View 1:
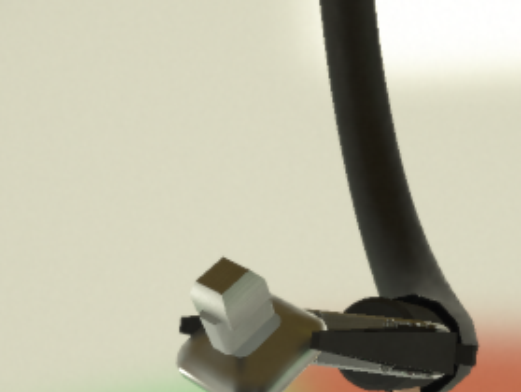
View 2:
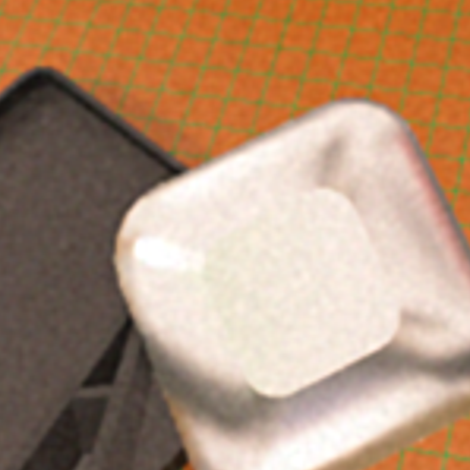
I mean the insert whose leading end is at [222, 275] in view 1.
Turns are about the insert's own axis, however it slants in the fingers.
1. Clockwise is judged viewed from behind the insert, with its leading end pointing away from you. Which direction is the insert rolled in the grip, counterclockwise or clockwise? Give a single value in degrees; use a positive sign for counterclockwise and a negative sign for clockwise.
+22
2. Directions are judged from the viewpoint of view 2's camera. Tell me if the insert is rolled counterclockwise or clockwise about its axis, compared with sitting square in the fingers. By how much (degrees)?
22° counterclockwise
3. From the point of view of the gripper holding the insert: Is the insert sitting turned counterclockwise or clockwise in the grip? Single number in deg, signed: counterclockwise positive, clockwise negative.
+22
